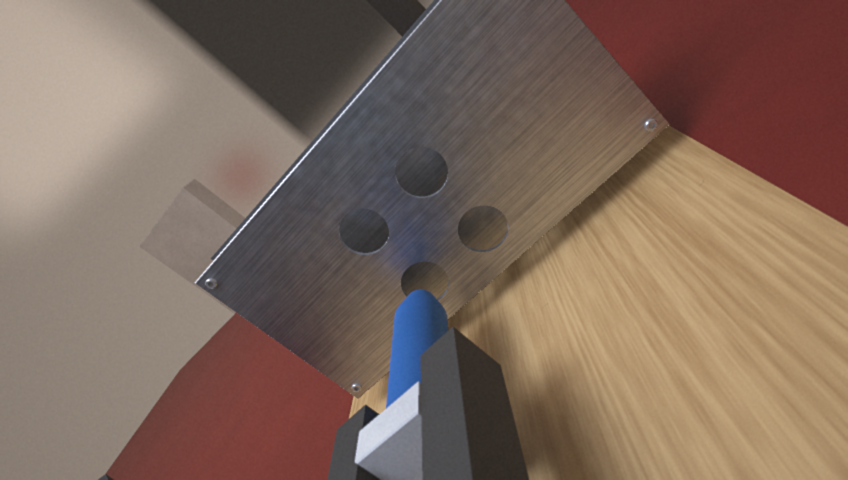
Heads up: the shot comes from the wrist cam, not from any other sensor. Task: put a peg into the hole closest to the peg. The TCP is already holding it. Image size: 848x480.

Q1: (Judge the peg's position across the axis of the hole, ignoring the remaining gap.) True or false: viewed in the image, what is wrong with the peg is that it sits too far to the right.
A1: False
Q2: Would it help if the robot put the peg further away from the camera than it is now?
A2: No
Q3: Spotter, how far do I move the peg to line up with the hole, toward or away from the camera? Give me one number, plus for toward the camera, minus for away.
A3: +2 mm
